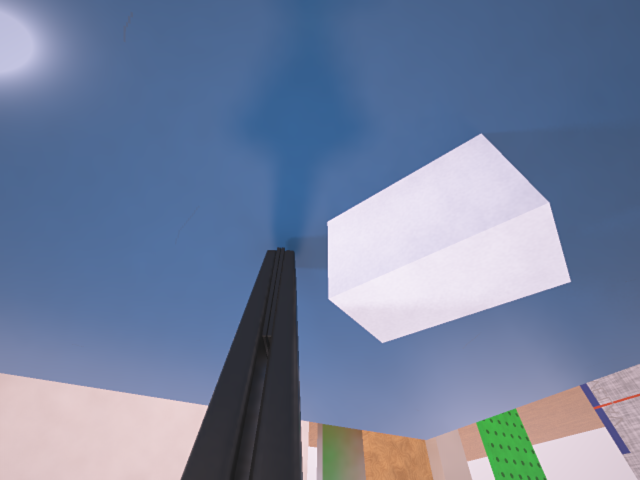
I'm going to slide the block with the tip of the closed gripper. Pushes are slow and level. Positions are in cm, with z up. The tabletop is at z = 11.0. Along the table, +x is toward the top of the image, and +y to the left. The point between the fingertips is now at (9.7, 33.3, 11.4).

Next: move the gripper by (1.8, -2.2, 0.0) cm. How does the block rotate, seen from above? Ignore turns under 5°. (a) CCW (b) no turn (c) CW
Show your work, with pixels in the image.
The push goes from (282, 262) to (350, 221).
In the image, it goes mostly right.
The center of mass is at (427, 246). Projected to the push's height, it's at (418, 222).
The push's line passes above the center of mass.
Pushing right, above the center of mass, turns it clockwise.
Answer: c
